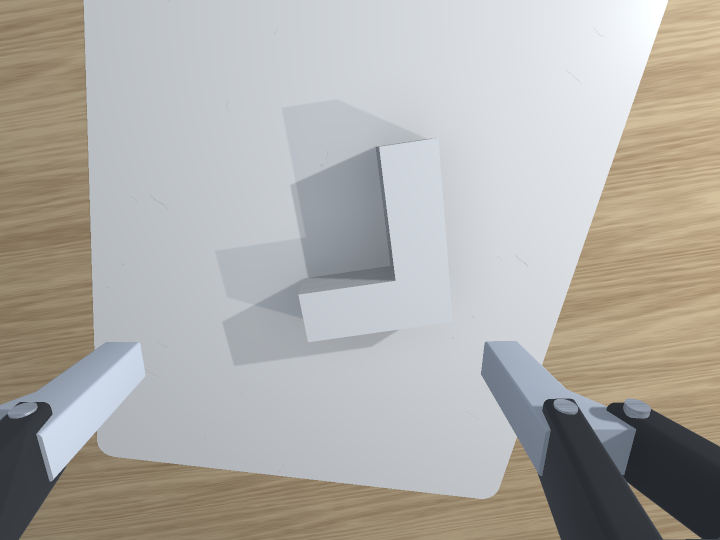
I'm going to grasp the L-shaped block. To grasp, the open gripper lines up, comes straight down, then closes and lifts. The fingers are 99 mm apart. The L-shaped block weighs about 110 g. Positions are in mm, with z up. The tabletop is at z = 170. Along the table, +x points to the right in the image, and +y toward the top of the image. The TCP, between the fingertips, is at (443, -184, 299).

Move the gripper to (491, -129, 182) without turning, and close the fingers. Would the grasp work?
Yes.

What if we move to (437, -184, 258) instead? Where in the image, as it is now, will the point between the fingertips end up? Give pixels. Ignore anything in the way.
(307, 305)

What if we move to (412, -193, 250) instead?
(250, 318)

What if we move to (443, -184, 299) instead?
(315, 359)
